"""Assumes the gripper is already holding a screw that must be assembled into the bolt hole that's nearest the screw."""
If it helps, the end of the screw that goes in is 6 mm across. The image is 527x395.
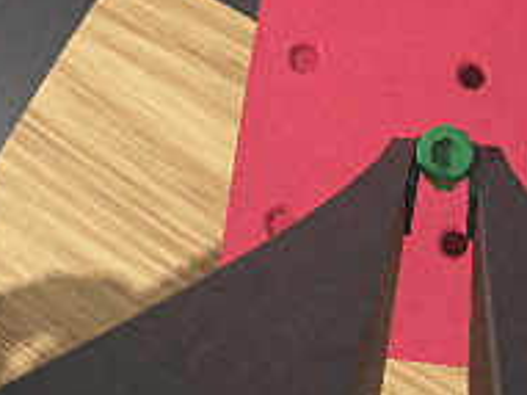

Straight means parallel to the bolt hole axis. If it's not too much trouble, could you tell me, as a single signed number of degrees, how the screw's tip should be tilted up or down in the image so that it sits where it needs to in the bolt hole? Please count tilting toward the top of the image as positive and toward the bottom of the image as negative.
-2°
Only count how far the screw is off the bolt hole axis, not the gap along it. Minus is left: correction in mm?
4 mm
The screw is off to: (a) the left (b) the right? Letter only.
a
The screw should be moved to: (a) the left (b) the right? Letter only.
b
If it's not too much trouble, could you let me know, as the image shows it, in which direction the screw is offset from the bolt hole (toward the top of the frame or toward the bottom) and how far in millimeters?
Toward the top of the frame, 10 mm
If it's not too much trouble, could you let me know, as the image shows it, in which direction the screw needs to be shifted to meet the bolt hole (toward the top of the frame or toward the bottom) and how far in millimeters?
Toward the bottom of the frame, 10 mm
